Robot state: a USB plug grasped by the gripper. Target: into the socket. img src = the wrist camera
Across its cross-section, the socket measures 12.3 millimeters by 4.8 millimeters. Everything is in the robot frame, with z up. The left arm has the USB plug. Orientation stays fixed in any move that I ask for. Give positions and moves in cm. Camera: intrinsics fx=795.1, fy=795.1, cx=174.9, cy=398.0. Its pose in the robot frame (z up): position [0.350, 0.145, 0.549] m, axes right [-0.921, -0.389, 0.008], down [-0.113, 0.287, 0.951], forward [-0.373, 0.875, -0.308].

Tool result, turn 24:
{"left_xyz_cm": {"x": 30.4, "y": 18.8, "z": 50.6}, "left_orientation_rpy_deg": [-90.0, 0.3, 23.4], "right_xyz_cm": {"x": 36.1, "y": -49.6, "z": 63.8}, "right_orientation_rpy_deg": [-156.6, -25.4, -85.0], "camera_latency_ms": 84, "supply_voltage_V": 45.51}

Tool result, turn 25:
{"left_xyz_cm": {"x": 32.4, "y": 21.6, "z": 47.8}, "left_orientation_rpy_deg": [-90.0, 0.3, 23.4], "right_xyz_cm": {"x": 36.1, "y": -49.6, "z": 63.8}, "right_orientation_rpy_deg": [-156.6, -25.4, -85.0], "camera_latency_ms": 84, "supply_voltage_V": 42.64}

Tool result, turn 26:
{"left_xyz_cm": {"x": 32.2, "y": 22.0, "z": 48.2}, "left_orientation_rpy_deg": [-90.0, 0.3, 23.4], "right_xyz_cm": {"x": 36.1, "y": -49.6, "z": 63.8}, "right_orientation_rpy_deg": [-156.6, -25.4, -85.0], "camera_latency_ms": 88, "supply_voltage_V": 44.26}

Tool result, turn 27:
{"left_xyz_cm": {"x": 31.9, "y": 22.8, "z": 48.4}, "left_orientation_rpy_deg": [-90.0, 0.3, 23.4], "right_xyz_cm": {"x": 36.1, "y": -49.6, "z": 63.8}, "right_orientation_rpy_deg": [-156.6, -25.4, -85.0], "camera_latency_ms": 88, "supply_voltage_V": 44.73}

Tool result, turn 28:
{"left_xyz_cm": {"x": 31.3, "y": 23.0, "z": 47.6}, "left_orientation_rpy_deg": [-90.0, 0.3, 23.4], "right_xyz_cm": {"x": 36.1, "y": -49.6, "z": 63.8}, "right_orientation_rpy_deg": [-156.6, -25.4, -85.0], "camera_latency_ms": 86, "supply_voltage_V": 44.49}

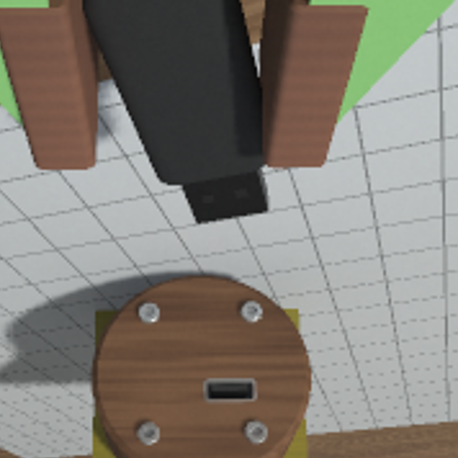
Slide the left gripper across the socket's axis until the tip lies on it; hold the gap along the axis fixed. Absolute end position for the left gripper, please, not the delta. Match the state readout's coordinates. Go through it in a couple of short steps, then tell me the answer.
Now at {"x": 31.3, "y": 23.0, "z": 47.6}
Move by {"x": -0.4, "y": -0.2, "z": 0.1}
x: 31.3 - 0.4 = 30.9
y: 23.0 - 0.2 = 22.8
z: 47.6 + 0.1 = 47.7
Final answer: {"x": 30.9, "y": 22.8, "z": 47.7}

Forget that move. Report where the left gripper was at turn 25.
{"x": 32.4, "y": 21.6, "z": 47.8}

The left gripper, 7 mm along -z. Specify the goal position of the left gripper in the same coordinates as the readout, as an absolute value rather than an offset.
{"x": 31.3, "y": 23.0, "z": 46.9}

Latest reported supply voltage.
44.49 V
